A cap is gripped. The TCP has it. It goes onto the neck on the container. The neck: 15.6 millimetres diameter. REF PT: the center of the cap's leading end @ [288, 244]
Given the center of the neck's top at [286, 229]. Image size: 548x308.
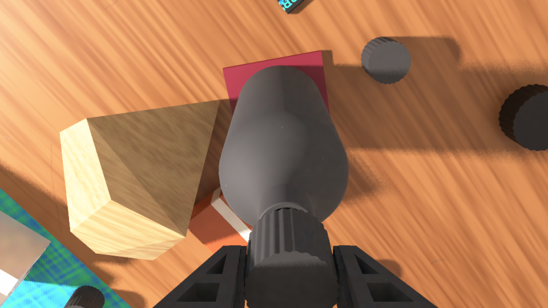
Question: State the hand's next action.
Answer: It's lined up and straight, so slide it straight on.
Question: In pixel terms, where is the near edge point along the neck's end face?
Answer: [285, 202]
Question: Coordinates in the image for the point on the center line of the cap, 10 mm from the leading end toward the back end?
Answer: [290, 268]
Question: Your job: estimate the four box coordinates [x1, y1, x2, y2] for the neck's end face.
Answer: [257, 202, 316, 254]
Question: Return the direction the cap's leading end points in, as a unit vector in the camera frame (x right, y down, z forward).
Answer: [0.00, -0.37, 0.93]
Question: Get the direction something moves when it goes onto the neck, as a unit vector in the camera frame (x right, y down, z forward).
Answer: [0.00, -0.37, 0.93]
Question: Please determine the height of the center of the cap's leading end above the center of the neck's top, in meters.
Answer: 0.007
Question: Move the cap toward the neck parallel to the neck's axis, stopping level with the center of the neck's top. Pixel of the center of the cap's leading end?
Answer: [287, 229]
